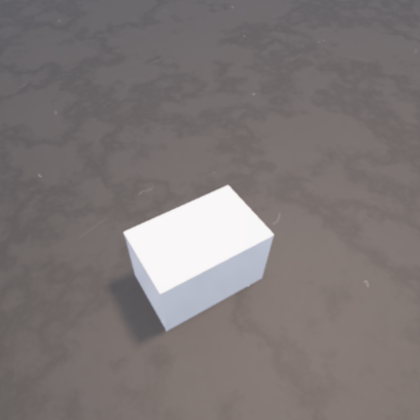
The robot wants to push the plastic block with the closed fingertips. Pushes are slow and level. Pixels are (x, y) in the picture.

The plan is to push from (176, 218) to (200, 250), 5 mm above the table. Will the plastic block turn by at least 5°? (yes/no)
yes

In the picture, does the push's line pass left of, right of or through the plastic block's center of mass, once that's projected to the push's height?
Right of it

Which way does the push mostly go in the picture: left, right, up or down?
down
